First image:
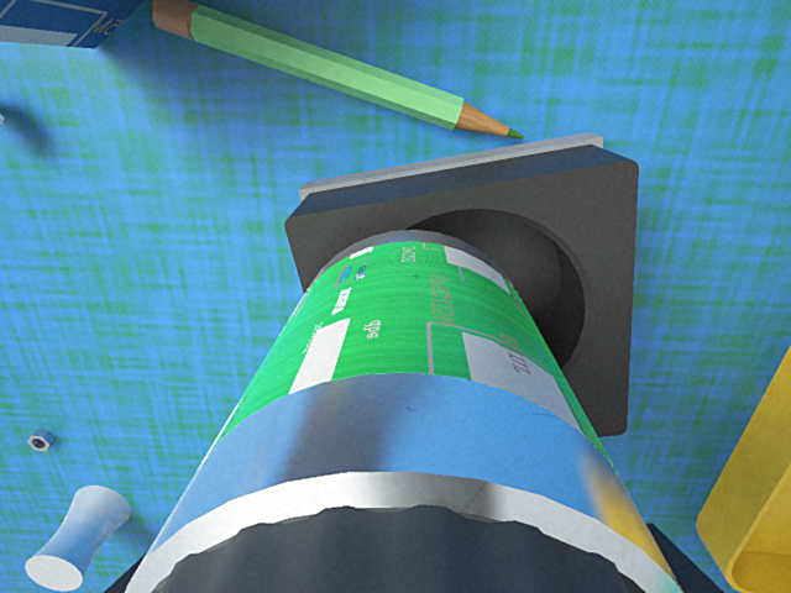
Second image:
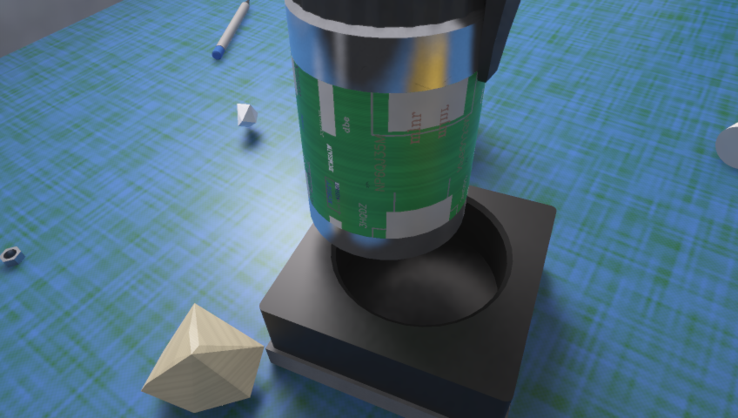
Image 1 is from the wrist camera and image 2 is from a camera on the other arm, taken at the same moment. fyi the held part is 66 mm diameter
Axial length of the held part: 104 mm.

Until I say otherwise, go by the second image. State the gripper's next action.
Tilt the held part's back end 4° nearer to the camera, pivoting on its leading end. Move the held part 0.0149 m to the right and 0.0122 m nearer to the camera. Then push it straight in.
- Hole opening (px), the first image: (470, 326)
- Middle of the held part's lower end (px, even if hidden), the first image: (411, 338)
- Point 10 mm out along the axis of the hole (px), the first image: (473, 343)
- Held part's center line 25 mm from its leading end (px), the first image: (409, 384)
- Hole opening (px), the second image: (420, 247)
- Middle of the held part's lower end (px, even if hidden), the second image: (386, 205)
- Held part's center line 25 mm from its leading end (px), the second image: (387, 158)
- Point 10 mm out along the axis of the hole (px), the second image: (421, 232)
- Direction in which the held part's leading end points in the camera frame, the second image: [0.01, 0.73, 0.68]
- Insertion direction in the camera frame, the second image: [0.04, 0.69, 0.72]
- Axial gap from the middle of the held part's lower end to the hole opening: 0.0131 m
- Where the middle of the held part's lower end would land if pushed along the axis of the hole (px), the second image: (386, 225)
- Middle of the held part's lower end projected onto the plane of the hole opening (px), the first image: (411, 317)
